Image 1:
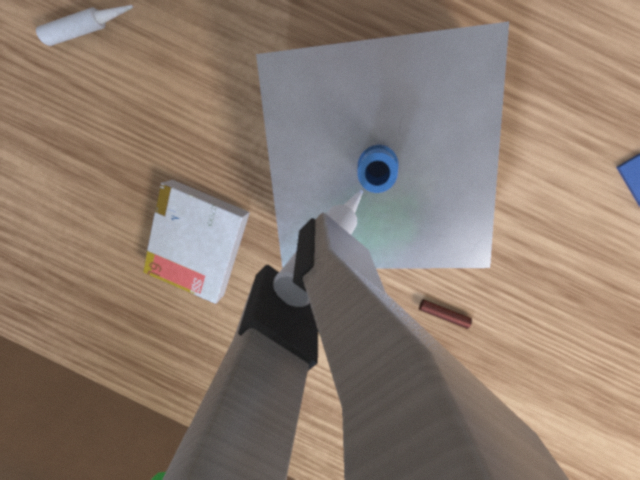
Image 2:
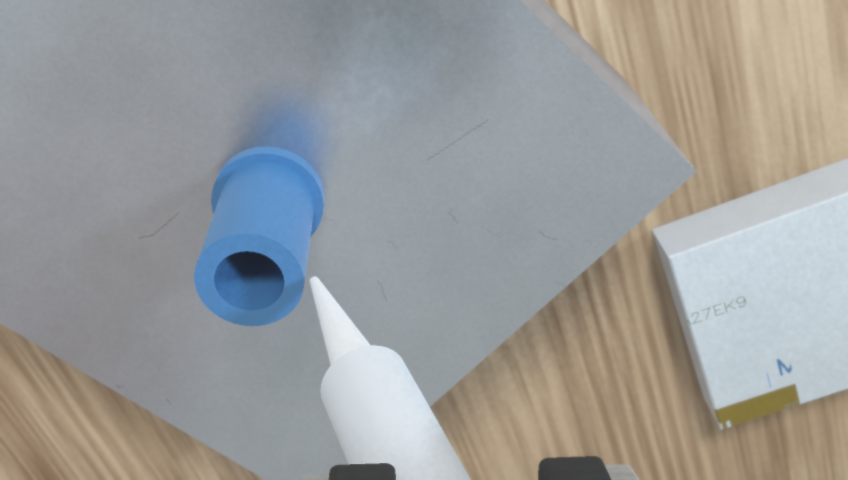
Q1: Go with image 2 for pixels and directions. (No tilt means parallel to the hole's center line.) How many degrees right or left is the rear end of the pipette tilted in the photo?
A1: 17° right.
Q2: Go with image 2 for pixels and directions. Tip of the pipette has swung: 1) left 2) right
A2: 1
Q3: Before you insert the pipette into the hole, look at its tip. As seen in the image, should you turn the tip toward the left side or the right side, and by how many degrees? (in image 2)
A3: The right side, 17 degrees
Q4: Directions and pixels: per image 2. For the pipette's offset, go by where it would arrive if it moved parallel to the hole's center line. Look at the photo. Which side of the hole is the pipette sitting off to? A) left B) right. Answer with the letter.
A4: B
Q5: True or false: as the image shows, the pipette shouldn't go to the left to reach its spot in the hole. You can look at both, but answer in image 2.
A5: False
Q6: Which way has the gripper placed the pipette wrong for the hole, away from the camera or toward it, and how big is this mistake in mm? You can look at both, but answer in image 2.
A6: Toward the camera, 3.3 mm.
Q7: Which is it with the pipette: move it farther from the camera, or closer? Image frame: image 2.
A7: Move it farther from the camera, 3.3 mm.
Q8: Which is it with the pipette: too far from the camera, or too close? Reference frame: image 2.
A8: Too close to the camera, 3.3 mm.
